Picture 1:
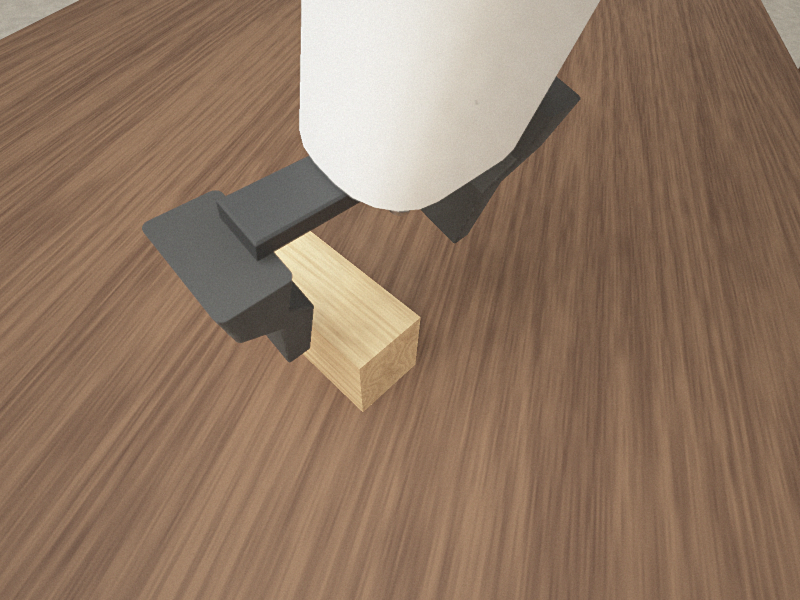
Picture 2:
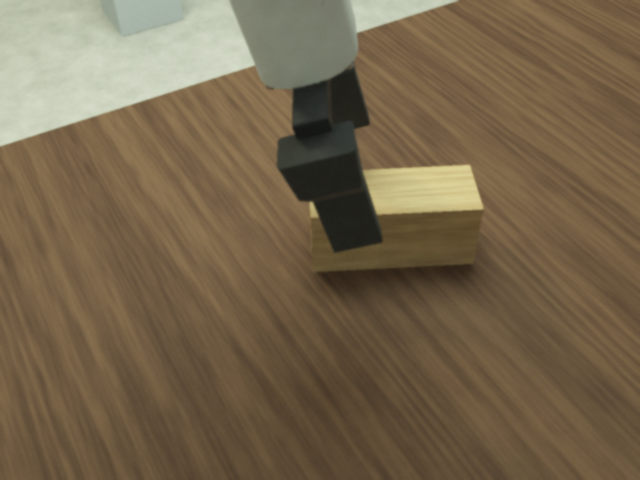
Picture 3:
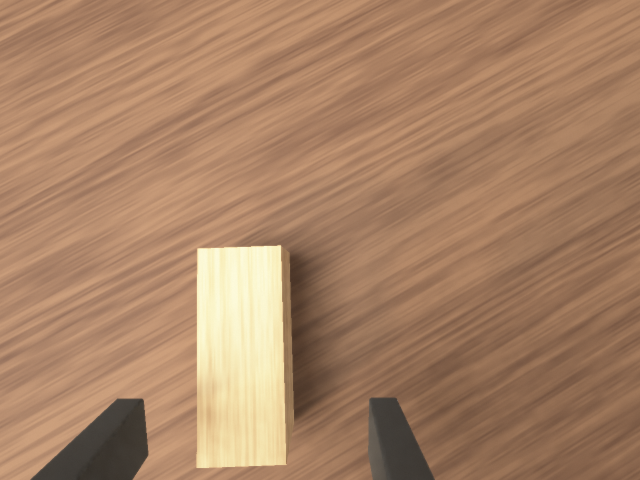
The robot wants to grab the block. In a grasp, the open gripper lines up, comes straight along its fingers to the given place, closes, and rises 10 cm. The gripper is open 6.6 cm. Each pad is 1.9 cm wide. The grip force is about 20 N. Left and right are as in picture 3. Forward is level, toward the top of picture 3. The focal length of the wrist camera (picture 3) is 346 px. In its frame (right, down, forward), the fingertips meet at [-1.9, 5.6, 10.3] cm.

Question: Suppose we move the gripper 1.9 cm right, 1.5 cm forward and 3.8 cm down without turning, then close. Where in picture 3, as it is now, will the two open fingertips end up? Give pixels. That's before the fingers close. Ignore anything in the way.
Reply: [241, 350] and [401, 349]

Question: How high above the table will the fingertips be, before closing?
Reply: 1.1 cm

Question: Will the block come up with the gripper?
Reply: No.
